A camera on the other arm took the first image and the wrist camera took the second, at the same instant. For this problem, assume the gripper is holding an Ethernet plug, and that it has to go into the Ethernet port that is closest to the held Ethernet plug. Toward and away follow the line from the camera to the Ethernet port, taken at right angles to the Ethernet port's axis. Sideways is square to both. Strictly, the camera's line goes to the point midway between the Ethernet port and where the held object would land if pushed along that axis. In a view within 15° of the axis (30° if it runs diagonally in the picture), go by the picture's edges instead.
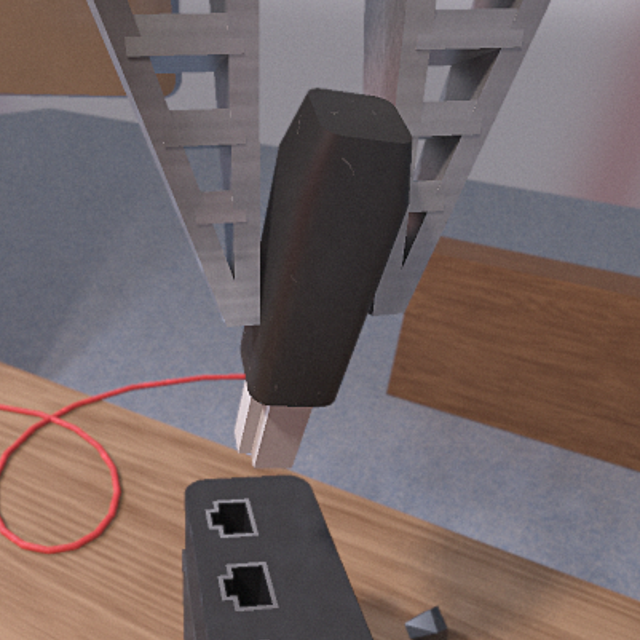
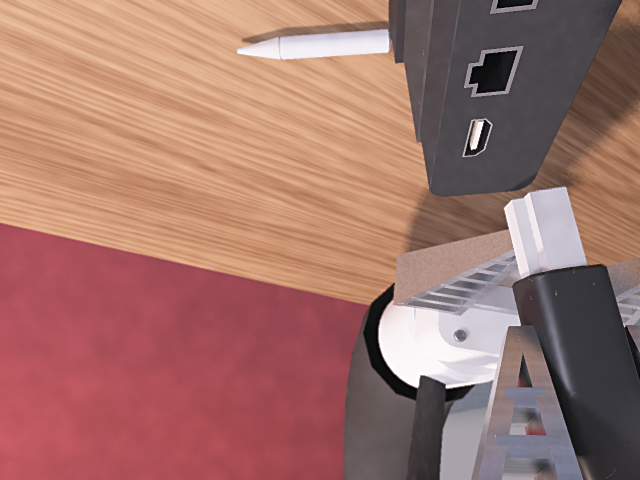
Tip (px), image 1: [267, 443]
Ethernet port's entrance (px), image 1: [251, 585]
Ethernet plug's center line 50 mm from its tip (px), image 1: [359, 115]
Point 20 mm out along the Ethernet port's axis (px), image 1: [257, 510]
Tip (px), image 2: [536, 198]
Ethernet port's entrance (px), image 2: [495, 72]
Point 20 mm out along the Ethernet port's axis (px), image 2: [515, 140]
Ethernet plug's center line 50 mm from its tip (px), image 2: [608, 477]
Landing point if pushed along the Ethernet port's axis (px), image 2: [499, 72]
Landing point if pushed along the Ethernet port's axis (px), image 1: [254, 585]

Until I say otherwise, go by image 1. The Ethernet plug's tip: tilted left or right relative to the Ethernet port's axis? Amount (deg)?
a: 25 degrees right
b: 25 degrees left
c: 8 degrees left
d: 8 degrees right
c

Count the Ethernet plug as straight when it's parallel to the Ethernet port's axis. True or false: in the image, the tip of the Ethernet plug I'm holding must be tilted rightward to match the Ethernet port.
True

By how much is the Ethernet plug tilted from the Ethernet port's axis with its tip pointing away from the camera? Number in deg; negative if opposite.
13

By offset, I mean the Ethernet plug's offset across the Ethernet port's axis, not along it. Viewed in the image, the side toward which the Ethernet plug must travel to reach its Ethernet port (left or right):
Left

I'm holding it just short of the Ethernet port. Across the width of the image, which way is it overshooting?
To the right.

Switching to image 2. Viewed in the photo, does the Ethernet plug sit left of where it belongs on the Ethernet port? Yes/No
No

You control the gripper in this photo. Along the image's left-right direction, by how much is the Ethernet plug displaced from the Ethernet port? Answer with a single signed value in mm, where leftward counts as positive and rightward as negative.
-0.7 mm

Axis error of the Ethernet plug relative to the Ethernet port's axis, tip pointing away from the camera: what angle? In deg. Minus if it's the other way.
-15

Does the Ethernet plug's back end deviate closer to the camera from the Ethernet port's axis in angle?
No
